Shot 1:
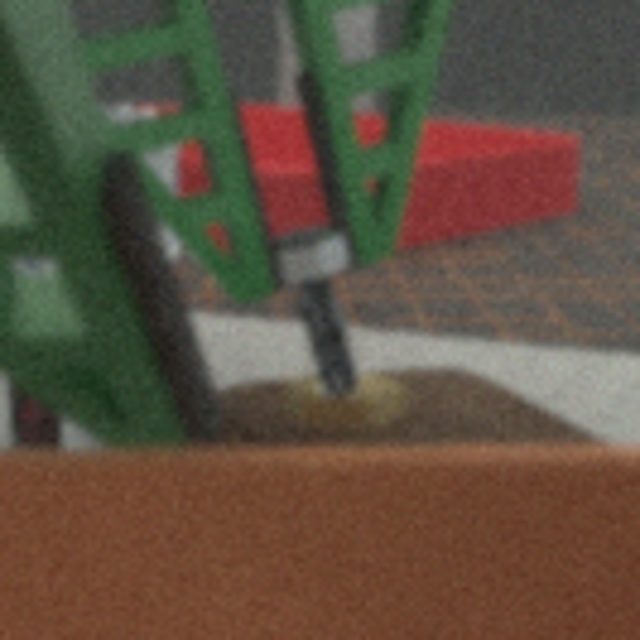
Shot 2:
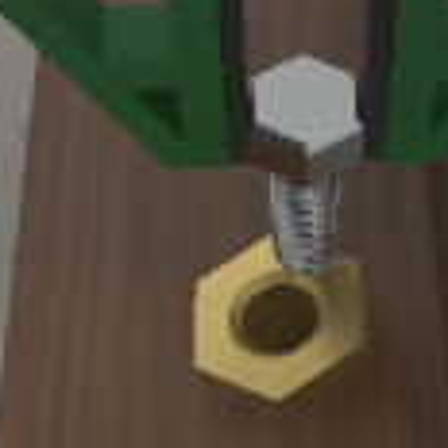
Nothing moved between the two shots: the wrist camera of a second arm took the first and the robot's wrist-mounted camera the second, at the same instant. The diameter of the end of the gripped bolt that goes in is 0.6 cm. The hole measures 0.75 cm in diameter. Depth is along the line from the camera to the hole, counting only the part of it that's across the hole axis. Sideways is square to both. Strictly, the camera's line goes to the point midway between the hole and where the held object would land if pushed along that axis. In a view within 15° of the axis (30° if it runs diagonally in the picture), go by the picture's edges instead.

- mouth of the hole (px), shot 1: (344, 385)
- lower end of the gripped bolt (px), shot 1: (340, 390)
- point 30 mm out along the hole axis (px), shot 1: (345, 179)
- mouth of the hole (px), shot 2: (276, 313)
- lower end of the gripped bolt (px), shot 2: (303, 250)
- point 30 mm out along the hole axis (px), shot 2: (179, 124)
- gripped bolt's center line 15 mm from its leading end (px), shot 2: (304, 156)
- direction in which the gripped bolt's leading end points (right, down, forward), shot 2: [0.04, 0.58, 0.81]
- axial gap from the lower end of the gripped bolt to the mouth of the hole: 0.8 mm
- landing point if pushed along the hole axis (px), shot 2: (305, 254)
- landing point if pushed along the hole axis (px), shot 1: (340, 396)
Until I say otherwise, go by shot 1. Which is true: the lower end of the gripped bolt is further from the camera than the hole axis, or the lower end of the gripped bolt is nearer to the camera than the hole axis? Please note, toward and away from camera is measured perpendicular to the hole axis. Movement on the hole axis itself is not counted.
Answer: nearer
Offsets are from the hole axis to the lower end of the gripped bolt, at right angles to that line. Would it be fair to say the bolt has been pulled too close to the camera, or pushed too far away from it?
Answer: pulled
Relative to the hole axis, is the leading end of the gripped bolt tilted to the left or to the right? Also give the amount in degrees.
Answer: 13 deg right
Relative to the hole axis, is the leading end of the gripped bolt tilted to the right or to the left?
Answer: right
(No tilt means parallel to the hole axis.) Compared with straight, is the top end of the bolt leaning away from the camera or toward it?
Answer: Toward
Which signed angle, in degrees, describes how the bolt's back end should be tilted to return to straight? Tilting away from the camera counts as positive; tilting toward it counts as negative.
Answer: +5°
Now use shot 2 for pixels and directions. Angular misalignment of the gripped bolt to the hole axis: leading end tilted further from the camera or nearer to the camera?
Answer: further
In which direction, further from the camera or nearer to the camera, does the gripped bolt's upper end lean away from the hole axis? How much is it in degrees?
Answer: 5 deg nearer
